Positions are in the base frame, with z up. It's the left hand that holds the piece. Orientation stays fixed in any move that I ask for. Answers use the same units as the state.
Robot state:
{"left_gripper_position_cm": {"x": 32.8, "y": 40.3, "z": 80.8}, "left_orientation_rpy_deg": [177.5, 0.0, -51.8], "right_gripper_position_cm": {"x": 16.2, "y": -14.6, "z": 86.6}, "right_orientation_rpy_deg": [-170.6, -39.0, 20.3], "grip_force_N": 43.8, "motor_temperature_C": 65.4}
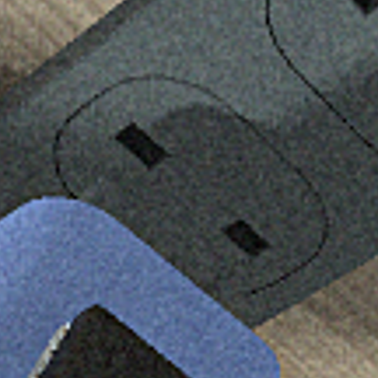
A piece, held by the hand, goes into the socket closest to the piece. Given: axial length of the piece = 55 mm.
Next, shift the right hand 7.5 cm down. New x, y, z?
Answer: {"x": 16.2, "y": -14.6, "z": 79.1}

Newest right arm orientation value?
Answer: [-170.6, -39.0, 20.3]

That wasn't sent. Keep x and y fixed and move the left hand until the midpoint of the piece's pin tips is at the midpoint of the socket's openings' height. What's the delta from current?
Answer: {"x": 0.0, "y": 0.0, "z": -1.3}
